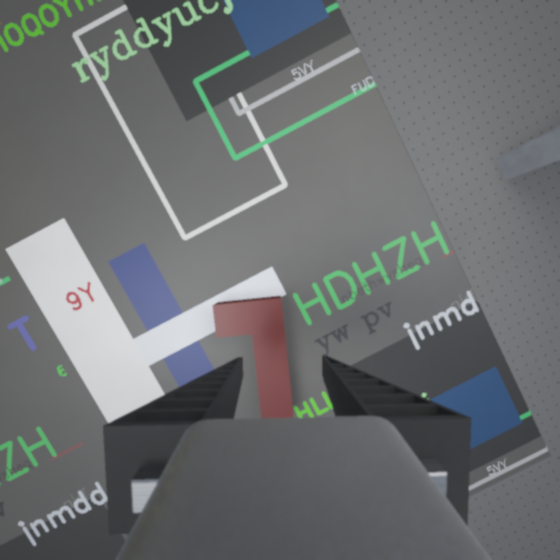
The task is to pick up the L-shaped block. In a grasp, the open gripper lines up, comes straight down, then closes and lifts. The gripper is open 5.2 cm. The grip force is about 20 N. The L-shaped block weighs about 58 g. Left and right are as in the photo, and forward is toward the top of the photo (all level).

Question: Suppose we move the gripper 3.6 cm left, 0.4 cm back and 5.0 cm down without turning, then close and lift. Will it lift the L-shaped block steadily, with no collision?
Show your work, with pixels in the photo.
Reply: Open fingertips: [208, 347] and [269, 346]
Their height above the table: 0.3 cm
Way in: a finger hits the L-shaped block at [273, 361].
Answer: No.

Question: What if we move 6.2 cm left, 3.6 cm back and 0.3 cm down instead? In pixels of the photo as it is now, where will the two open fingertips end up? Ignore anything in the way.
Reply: [152, 417] and [229, 415]

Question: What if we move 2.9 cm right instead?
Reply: [286, 366] and [365, 365]

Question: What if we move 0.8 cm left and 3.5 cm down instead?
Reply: [238, 348] and [304, 347]

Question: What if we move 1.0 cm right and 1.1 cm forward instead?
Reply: [259, 349] and [338, 348]

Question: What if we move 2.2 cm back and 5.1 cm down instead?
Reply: [251, 368] and [311, 367]

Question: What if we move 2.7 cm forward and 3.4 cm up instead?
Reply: [234, 342] and [334, 340]
